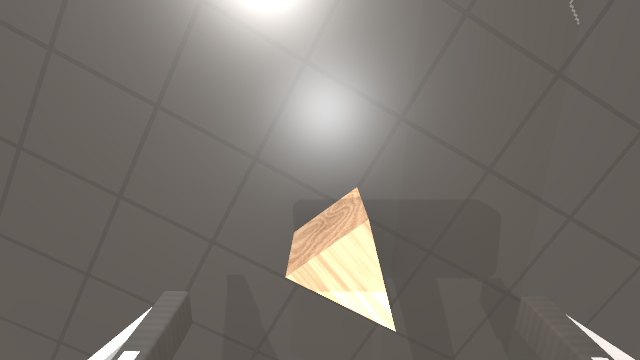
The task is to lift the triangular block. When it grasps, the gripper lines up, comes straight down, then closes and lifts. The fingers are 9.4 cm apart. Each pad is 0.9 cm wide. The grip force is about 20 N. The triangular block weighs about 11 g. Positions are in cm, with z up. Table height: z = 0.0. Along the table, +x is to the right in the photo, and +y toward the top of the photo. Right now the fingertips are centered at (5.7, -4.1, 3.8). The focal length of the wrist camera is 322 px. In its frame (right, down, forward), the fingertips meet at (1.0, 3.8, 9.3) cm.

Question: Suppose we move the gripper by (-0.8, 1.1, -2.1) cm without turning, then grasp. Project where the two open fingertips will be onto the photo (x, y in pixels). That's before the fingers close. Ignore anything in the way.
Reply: (188, 240) and (463, 243)

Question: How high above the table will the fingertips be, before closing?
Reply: 1.7 cm

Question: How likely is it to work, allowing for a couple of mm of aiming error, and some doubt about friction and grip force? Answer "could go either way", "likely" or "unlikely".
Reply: could go either way

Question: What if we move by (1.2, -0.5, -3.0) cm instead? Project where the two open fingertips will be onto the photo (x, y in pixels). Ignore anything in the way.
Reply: (254, 269) and (501, 272)

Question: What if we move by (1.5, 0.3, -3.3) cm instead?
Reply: (263, 244) and (508, 248)
